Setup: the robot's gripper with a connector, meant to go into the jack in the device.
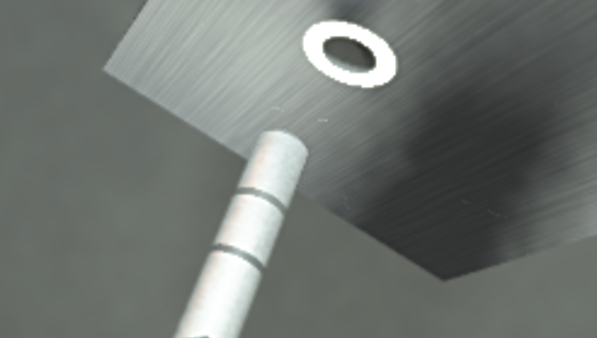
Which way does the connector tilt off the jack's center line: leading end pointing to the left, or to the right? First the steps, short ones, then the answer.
Leading end at (285, 140)
20 mm back along its center line: (226, 287)
If it were straight, that would be at (221, 285)
The difference has a component of 5.3 px to the right
At about 9.18 px/mm, that's 5.3 / 9.18 = 0.6 mm
Its tail end leans asin(0.6 / 20) = 2° that way, so its leading end points to the left
Answer: left
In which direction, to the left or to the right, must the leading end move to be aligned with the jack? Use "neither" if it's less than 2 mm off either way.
right
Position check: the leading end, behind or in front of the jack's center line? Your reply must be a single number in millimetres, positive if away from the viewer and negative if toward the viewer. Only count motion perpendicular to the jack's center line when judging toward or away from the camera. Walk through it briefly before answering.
Leading end at (285, 140), jack at (348, 54)
Gap along the axis ≈ 10.5 mm
Pushed straight in, it lands at (314, 75)
Its miss has a component of 32.1 px away from the viewer
Scale that way ≈ 4.57 px/mm
Offset = 32.1 / 4.57 = 7.0 mm
Answer: 7.0
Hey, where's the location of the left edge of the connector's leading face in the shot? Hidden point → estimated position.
(268, 133)
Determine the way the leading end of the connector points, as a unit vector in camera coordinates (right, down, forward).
[0.39, -0.74, 0.54]
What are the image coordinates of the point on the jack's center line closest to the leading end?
(320, 123)
